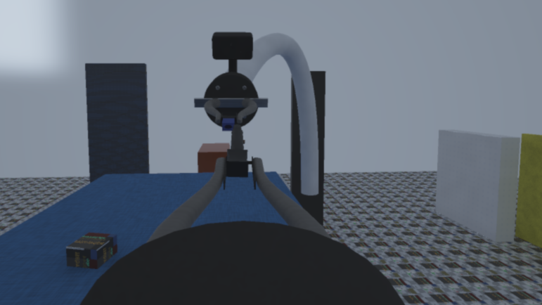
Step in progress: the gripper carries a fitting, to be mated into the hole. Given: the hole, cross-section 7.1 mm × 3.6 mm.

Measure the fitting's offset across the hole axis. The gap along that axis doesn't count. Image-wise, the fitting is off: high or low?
High

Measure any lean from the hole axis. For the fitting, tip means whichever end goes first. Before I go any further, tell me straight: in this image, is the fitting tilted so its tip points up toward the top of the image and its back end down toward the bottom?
Yes

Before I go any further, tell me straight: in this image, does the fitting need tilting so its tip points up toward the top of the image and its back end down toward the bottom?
No

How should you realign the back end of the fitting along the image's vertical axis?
Tilt it up

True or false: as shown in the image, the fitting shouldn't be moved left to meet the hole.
False

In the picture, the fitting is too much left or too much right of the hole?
Too much right
